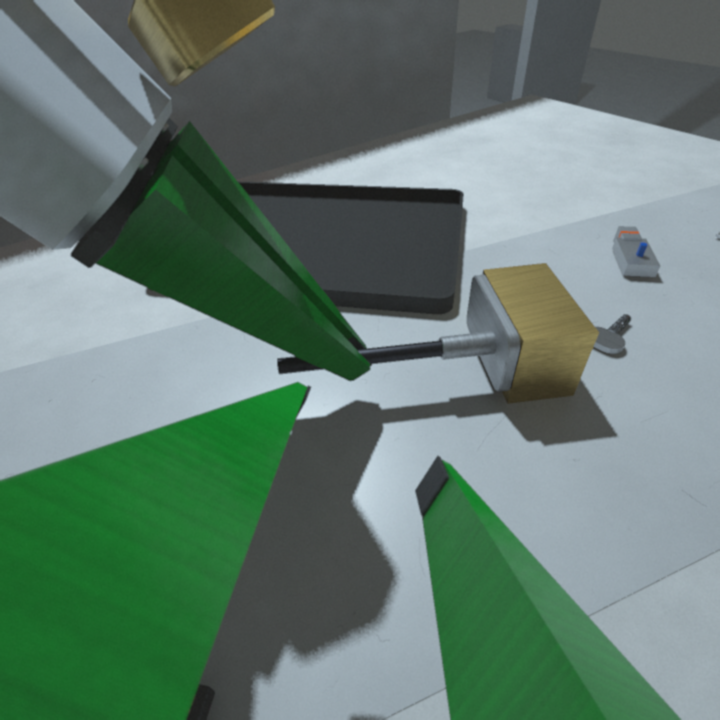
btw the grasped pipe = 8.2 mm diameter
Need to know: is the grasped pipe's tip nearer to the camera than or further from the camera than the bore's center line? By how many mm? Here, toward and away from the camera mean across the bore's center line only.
Unclear from this view: somewhere between 7 mm nearer and 3 mm further. A closer look or another angle would help.

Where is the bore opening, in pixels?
[440, 348]

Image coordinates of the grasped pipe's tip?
[440, 348]

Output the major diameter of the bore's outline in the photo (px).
17

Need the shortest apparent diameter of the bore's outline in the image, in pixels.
4

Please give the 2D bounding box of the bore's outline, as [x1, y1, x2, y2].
[438, 340, 443, 356]

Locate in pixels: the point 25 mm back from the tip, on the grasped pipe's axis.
[391, 353]

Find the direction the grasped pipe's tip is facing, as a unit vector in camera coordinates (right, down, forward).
[0.99, -0.11, 0.05]

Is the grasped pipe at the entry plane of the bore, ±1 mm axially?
Yes

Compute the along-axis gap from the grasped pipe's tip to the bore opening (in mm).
0

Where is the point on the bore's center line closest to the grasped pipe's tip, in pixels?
[440, 348]

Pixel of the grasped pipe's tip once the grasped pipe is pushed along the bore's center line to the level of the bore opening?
[440, 348]

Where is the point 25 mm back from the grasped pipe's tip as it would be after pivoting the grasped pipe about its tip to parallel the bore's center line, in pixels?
[391, 354]
